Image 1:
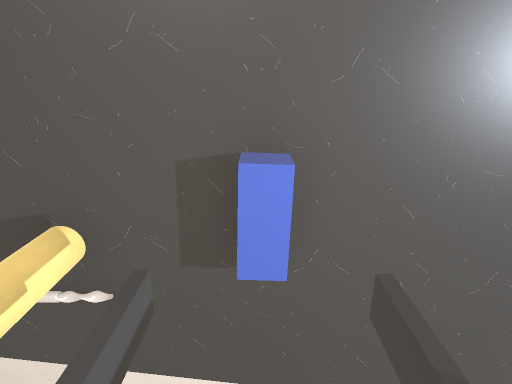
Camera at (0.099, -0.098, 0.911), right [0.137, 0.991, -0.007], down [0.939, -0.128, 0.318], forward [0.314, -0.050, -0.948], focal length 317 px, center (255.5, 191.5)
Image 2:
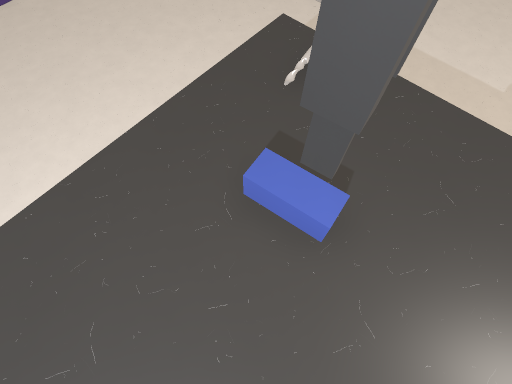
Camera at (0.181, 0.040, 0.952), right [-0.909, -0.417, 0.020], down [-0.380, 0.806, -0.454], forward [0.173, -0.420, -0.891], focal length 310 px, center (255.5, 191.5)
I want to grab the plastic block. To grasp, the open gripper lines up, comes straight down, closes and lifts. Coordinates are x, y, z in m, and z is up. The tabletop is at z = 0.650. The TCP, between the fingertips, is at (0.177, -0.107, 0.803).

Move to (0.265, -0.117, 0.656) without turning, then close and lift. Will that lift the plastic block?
No

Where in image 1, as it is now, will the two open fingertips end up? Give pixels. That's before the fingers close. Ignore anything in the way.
(213, 274) and (308, 275)
